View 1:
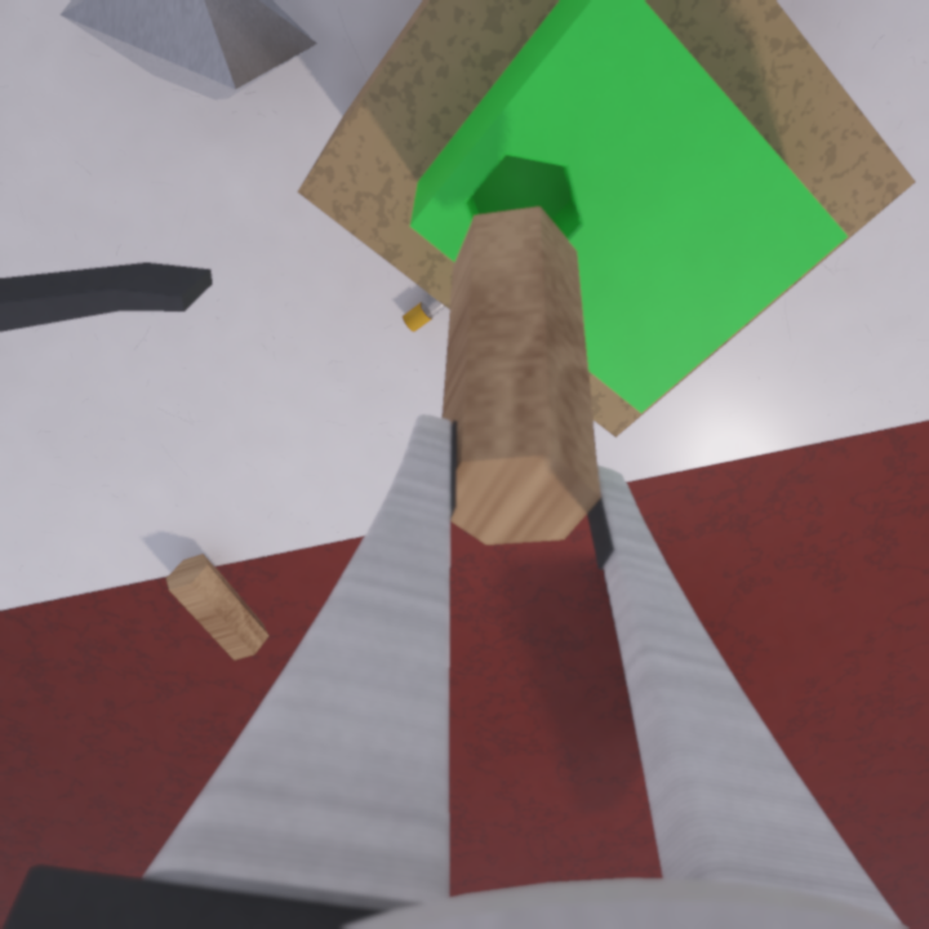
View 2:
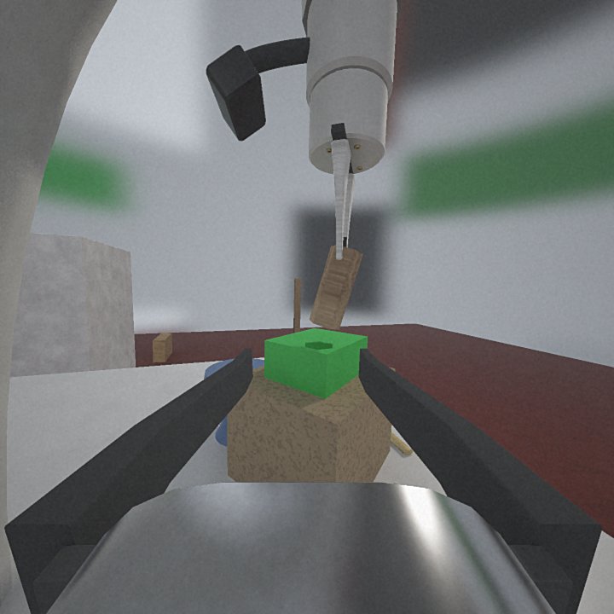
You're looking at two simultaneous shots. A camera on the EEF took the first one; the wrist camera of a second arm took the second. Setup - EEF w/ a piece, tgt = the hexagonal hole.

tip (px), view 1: (514, 258)
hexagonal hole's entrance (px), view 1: (524, 213)
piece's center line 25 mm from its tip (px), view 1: (514, 332)
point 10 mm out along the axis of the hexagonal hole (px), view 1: (527, 227)
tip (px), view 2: (323, 324)
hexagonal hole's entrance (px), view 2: (318, 345)
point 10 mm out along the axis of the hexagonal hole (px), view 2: (318, 334)
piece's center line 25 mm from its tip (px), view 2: (332, 297)
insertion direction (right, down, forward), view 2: [-0.03, 0.99, 0.10]
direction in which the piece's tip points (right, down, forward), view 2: [-0.28, 0.95, 0.11]
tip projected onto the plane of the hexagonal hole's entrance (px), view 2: (323, 346)
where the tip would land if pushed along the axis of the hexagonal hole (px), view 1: (509, 229)
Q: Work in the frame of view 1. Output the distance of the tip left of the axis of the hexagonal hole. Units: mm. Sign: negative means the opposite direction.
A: 4.2
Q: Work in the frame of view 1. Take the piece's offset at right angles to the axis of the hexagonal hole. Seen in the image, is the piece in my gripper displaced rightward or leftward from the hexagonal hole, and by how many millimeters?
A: Leftward, 4.2 mm
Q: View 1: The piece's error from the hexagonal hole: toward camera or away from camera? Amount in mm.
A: Away from camera, 3.0 mm.
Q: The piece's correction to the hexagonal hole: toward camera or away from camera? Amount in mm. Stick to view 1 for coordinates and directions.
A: Toward camera, 3.0 mm.
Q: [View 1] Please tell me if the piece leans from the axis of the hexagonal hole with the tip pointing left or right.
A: right
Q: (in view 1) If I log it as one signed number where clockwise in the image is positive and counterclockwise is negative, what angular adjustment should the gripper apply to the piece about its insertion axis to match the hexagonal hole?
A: 20°
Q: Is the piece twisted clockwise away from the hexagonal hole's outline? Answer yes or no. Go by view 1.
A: No
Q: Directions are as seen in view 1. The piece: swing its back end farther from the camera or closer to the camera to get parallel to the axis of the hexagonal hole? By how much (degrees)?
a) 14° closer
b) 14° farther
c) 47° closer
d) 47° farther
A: a
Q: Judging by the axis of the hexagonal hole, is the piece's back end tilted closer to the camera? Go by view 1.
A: no
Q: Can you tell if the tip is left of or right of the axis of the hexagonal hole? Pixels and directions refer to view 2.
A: right
